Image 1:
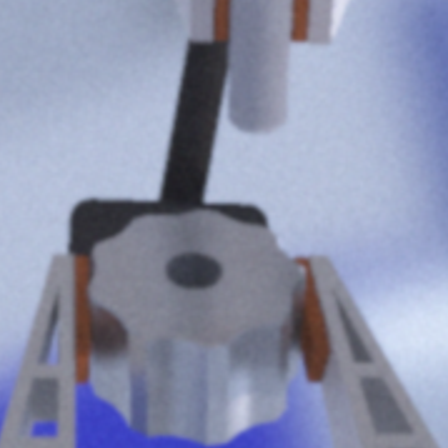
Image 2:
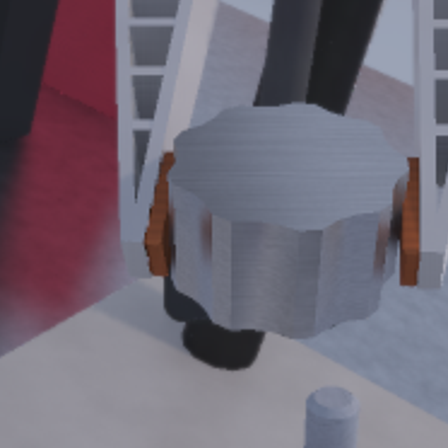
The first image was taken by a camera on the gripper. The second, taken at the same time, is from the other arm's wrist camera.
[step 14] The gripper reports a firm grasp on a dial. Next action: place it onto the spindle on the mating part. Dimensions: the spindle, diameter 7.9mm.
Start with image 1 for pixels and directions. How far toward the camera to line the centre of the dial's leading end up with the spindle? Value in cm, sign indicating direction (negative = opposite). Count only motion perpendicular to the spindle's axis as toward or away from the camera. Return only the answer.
-0.12
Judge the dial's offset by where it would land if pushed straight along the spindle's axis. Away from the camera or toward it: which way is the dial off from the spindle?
toward
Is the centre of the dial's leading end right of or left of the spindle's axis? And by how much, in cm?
Left, 0.80 cm
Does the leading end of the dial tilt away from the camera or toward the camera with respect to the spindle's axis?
Toward
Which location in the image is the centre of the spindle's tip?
[256, 127]
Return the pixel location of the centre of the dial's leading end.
[193, 270]
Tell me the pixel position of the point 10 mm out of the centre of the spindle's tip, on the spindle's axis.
[254, 196]
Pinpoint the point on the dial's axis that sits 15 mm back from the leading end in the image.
[192, 354]
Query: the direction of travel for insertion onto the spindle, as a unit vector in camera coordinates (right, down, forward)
[0.00, -0.97, -0.25]
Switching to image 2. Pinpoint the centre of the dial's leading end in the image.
[281, 265]
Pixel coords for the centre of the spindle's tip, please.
[333, 396]
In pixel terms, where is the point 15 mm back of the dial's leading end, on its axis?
[286, 172]
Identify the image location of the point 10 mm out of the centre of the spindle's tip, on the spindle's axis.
[337, 338]
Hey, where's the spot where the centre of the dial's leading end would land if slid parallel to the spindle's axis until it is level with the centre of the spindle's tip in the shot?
[278, 393]
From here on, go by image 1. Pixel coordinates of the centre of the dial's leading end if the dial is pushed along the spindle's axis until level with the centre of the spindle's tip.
[196, 128]
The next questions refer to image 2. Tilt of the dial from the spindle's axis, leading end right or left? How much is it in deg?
Left, 1.4°
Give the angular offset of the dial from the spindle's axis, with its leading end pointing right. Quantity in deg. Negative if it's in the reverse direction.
-1.4
